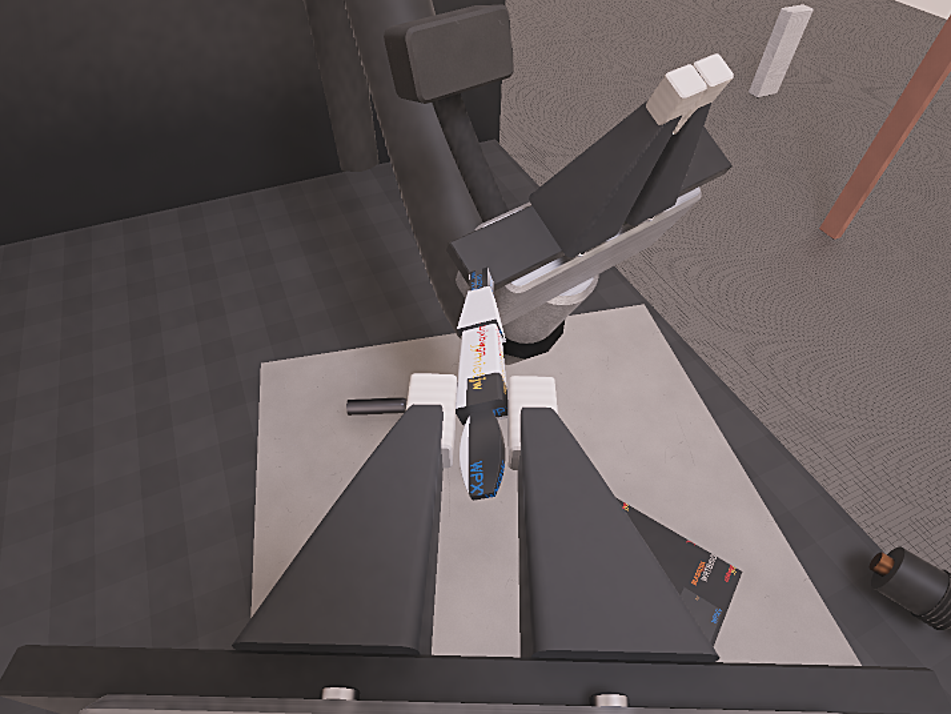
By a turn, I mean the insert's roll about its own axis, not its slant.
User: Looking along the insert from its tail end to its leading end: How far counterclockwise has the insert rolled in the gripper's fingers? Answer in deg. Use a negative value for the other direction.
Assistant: +19.5
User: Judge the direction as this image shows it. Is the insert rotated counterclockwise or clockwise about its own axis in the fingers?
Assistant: counterclockwise
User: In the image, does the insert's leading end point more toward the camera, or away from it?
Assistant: away
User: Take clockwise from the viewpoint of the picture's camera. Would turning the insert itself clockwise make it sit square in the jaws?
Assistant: yes
